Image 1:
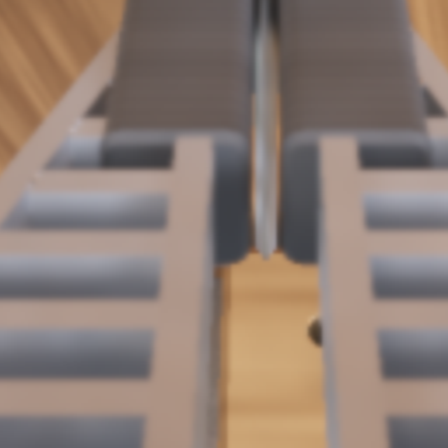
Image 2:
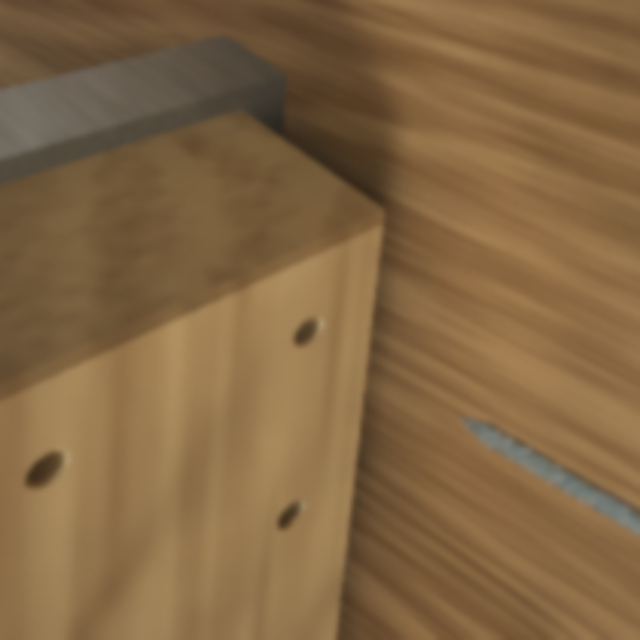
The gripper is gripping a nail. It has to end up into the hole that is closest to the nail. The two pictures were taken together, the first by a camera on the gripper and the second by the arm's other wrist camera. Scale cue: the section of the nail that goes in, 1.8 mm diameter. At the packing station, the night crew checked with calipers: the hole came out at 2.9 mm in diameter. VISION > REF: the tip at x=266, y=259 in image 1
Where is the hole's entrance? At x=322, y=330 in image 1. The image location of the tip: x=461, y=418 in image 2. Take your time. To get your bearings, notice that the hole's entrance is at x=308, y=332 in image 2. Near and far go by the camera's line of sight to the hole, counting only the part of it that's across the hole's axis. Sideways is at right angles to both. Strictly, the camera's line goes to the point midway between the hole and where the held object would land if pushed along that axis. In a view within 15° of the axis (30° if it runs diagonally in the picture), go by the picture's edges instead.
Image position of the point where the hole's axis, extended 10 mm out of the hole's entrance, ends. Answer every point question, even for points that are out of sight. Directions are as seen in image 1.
x=325, y=298

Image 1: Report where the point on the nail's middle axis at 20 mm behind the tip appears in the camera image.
x=266, y=136

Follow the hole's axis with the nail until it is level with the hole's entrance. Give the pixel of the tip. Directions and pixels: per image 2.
x=302, y=291

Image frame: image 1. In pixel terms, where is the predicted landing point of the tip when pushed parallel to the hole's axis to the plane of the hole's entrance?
x=266, y=340

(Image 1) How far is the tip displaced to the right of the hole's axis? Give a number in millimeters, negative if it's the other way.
-5.6

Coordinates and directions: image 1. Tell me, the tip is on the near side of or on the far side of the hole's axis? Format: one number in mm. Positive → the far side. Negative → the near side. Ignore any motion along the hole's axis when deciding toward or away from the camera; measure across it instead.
-1.4

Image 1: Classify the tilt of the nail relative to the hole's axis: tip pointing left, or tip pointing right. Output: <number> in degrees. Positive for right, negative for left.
0.3

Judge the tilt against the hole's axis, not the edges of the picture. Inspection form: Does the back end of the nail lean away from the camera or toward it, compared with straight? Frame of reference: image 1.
The back end leans 8.4° away from the camera.

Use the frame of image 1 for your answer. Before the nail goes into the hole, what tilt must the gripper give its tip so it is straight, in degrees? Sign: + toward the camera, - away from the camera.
-8.4°
